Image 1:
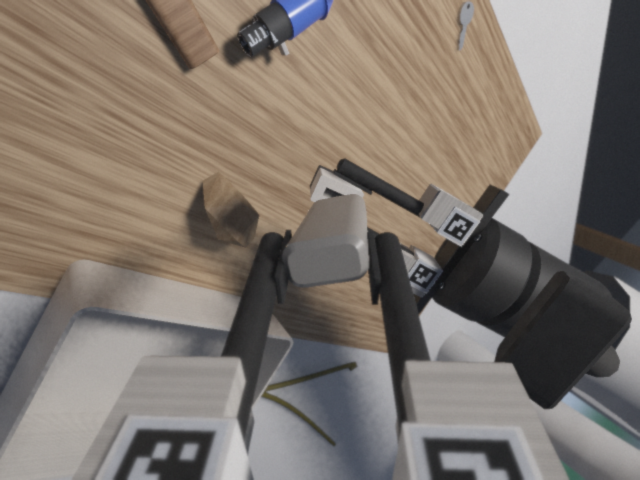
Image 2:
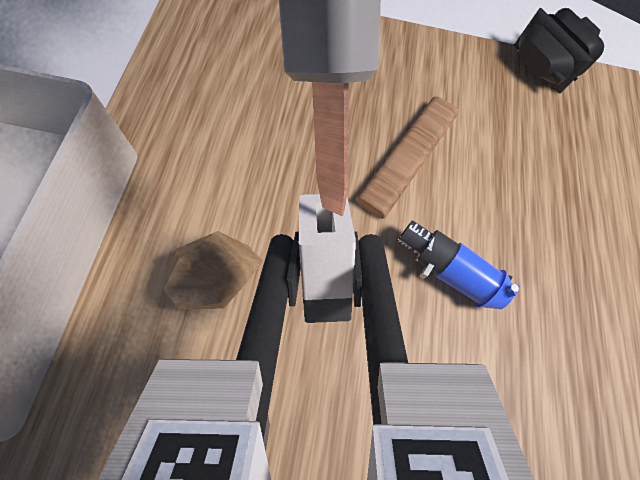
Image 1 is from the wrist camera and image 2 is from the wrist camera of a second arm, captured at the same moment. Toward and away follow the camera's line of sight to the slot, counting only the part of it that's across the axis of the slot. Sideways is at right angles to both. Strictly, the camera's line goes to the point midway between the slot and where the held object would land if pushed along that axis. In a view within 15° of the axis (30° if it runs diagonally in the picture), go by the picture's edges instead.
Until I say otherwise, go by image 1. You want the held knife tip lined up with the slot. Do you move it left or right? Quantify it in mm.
left, 3 mm

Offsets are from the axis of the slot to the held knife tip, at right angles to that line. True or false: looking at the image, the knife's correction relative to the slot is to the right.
False

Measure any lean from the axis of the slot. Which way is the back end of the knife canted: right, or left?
It's canted left.

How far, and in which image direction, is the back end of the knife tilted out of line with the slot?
7° to the left

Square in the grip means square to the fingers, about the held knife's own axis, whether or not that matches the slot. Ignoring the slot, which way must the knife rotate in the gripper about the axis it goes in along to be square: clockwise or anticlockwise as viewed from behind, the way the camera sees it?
clockwise

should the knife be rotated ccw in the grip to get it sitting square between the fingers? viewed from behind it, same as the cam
no

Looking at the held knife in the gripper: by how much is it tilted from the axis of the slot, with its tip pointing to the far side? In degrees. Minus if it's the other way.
7

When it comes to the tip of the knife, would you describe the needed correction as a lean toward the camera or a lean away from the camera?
Toward

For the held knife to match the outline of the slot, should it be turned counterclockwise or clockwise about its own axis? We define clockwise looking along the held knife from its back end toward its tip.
clockwise

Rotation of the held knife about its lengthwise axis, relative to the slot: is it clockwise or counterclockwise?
counterclockwise
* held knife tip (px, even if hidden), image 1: [343, 196]
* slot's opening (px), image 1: [337, 196]
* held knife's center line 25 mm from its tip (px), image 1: [340, 207]
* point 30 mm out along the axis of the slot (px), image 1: [343, 213]
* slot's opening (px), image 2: [325, 216]
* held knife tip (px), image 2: [332, 211]
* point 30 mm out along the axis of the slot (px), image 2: [323, 109]
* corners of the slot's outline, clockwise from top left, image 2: [315, 202], [331, 202], [335, 232], [317, 232]
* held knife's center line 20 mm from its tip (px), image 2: [330, 137]
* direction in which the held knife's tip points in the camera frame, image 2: [0.04, 0.88, 0.48]
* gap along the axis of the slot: 3 mm
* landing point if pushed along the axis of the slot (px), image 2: [332, 220]
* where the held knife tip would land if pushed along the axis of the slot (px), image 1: [342, 195]
